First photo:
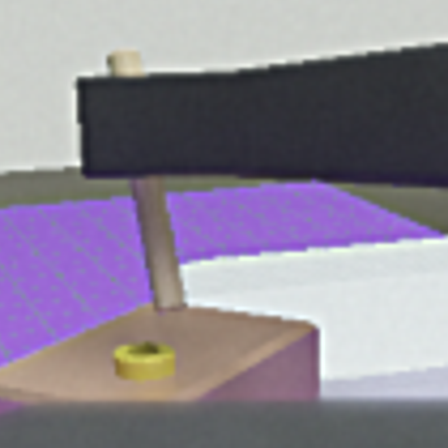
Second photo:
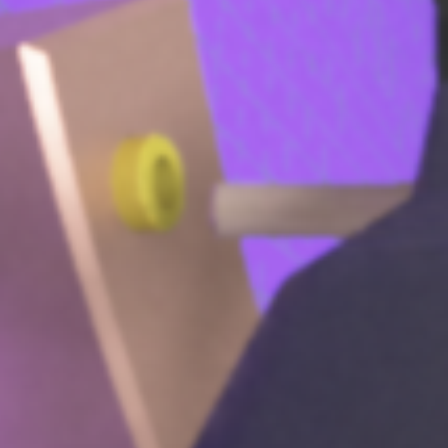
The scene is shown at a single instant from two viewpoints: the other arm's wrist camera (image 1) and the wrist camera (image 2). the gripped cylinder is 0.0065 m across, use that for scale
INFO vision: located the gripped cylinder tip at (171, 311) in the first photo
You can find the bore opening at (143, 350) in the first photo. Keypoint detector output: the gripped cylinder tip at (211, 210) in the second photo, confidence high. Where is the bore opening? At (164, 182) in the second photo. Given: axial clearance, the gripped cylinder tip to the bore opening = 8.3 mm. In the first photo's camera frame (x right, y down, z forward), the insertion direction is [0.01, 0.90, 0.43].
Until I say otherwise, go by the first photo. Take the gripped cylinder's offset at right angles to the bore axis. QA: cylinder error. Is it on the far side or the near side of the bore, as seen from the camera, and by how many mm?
Near side, 1.8 mm

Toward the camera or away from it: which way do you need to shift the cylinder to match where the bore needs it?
Away

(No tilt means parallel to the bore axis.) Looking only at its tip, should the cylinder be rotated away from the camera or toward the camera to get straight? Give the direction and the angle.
Away from the camera, 18°

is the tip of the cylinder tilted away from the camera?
no

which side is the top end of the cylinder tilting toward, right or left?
left

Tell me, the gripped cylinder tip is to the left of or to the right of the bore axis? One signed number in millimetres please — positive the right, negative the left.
5.9
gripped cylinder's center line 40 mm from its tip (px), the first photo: (131, 100)
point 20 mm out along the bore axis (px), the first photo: (136, 250)
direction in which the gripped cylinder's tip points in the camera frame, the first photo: [0.17, 0.97, 0.14]
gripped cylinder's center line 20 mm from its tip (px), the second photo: (383, 209)
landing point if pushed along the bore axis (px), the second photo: (149, 214)
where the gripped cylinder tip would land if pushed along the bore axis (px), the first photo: (173, 352)

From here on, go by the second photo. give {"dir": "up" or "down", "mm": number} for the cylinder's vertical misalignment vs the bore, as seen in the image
{"dir": "down", "mm": 3.7}

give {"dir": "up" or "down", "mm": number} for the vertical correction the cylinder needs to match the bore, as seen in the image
{"dir": "up", "mm": 3.7}

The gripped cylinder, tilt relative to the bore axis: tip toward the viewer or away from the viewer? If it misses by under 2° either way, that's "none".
toward

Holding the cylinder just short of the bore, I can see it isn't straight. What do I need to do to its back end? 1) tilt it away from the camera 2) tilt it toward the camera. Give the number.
2

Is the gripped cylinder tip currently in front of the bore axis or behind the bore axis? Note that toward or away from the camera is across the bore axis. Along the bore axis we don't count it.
in front

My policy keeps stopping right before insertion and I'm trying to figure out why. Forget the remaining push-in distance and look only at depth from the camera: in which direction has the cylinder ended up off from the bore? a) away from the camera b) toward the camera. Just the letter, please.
b
